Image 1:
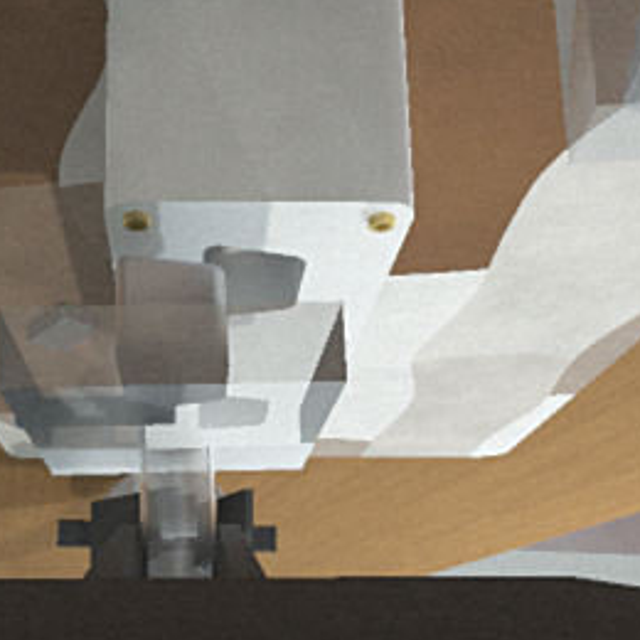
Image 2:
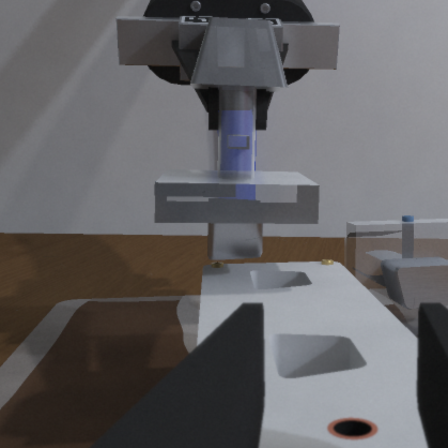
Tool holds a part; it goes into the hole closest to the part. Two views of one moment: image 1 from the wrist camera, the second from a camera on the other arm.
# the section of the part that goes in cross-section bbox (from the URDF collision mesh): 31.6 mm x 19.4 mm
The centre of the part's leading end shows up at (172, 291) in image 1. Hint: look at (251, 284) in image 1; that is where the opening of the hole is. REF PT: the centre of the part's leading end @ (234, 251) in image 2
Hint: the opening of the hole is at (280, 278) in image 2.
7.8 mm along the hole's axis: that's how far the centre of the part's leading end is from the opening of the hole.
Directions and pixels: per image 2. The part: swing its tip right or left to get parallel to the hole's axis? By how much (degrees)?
1 degree right
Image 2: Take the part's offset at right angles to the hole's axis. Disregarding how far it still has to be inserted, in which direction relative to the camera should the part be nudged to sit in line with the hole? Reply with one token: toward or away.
toward
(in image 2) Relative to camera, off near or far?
Far
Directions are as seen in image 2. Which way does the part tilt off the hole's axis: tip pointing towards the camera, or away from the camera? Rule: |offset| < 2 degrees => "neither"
neither
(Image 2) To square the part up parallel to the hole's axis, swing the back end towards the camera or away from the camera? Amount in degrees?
1 degree away
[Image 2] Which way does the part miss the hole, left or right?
left
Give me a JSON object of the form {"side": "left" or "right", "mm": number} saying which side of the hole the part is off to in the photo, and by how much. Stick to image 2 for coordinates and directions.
{"side": "left", "mm": 17}
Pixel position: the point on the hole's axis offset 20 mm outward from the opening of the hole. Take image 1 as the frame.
(253, 378)
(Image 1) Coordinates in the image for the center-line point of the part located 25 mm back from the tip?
(175, 420)
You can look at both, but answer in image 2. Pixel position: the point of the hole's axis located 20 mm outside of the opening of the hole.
(280, 222)
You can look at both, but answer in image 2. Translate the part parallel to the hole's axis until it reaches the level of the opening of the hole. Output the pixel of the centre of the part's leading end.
(234, 272)
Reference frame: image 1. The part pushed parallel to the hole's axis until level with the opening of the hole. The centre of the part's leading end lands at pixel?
(172, 253)
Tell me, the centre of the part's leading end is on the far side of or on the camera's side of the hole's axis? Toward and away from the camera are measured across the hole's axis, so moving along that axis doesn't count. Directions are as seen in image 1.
Camera's side
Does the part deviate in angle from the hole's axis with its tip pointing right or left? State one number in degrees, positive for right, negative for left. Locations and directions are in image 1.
-1
